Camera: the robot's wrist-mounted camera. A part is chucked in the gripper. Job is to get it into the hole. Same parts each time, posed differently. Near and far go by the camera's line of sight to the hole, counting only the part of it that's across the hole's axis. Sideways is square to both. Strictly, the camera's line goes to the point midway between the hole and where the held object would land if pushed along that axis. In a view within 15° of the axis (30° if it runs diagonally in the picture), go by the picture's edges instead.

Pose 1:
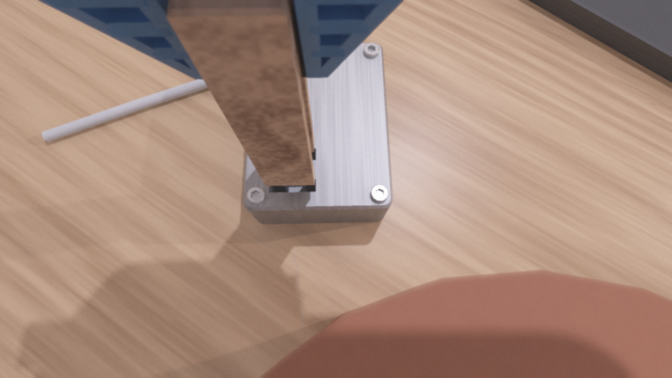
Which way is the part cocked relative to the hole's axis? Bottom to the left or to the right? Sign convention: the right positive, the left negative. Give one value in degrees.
0

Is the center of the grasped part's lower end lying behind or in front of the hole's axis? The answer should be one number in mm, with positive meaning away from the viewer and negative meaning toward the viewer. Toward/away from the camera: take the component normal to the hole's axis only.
0.0

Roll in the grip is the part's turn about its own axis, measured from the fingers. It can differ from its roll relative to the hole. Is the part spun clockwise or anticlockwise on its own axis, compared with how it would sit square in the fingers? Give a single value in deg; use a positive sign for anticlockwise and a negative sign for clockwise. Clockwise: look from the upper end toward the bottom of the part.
0

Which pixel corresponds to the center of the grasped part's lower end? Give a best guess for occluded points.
[290, 163]

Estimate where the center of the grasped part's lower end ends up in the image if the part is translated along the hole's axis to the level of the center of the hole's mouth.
[292, 170]

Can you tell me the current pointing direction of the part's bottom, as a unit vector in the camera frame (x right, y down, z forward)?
[0.00, 0.29, 0.96]

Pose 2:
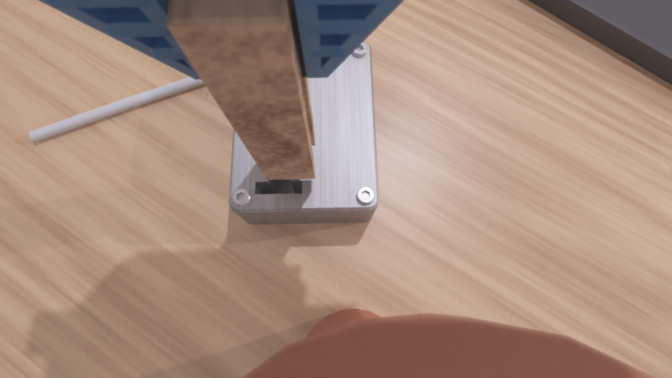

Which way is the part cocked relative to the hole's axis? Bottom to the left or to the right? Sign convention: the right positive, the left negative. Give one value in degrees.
+1

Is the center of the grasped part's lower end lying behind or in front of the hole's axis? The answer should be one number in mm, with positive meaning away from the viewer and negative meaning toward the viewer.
+1.1

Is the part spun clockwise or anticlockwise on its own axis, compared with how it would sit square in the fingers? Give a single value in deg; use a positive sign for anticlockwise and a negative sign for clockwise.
0

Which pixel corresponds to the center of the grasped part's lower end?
[291, 157]

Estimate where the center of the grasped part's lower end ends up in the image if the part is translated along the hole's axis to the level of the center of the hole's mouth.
[293, 163]

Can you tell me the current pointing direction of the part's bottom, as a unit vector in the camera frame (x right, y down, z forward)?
[0.00, 0.25, 0.97]

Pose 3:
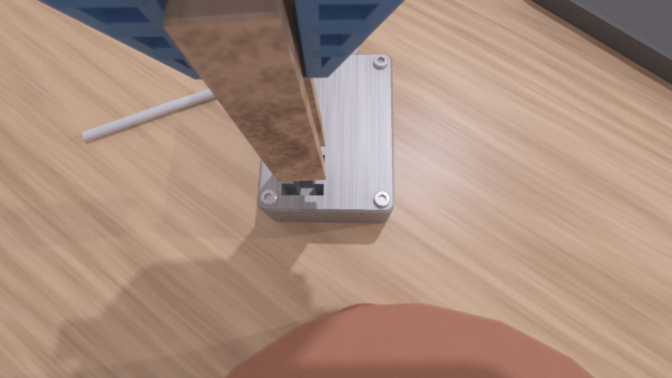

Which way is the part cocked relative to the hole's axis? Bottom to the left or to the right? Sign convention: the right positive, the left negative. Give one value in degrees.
0

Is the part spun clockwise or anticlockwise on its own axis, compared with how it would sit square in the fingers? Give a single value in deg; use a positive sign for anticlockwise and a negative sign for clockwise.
+1

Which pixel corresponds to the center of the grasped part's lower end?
[302, 158]

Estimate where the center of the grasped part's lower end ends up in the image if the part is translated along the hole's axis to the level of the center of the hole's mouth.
[308, 174]

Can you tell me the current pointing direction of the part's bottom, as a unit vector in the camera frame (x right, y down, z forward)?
[0.06, 0.26, 0.96]

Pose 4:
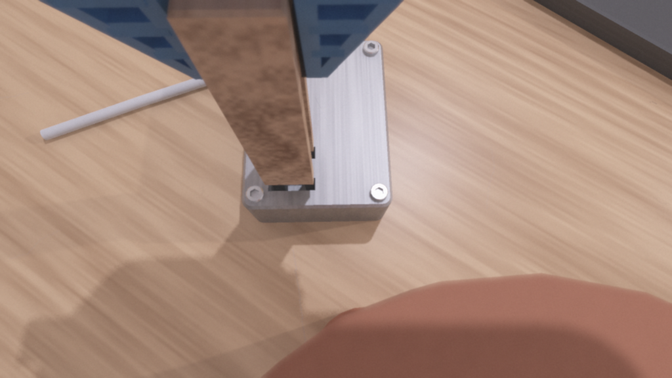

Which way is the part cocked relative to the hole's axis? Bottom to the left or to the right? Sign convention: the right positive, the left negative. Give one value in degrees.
0

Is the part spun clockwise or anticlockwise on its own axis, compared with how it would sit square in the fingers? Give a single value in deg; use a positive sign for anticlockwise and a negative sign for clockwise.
0

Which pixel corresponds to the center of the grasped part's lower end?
[290, 162]

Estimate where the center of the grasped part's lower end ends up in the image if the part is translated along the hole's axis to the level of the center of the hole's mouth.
[291, 168]

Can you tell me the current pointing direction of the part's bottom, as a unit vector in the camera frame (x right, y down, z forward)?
[-0.01, 0.29, 0.96]
